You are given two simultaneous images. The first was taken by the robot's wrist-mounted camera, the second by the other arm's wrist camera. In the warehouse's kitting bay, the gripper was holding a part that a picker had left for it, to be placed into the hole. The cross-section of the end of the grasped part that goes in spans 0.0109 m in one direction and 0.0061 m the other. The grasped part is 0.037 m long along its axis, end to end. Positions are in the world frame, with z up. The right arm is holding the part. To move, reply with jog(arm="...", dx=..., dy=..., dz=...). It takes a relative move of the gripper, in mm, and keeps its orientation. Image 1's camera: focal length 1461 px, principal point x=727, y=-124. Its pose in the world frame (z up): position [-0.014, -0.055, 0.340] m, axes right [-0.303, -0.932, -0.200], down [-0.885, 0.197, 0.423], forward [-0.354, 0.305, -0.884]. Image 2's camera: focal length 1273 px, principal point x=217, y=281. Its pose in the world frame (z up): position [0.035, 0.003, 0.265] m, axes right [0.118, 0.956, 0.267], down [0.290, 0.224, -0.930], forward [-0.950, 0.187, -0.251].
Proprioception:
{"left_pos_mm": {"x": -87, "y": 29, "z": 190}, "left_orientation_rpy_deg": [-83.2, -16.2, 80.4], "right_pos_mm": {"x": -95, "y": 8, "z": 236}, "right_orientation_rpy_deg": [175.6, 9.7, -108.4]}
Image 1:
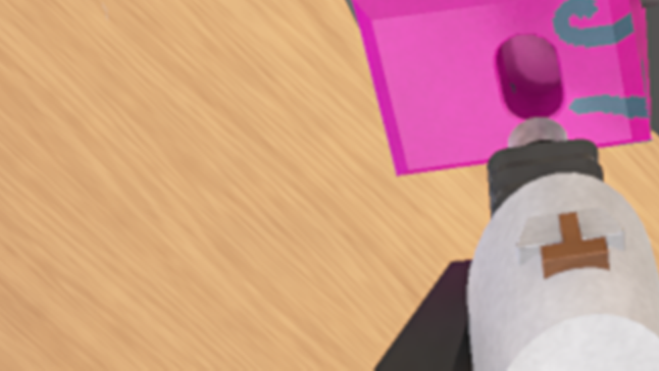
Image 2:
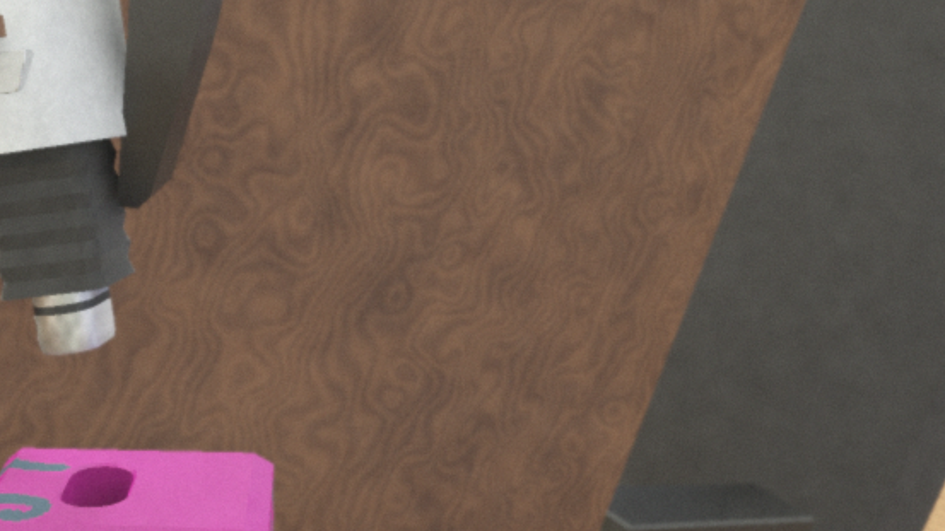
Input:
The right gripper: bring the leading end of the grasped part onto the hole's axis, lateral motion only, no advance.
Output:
jog(arm="right", dx=0, dy=1, dz=0)

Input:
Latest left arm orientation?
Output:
[-83.2, -16.2, 80.4]
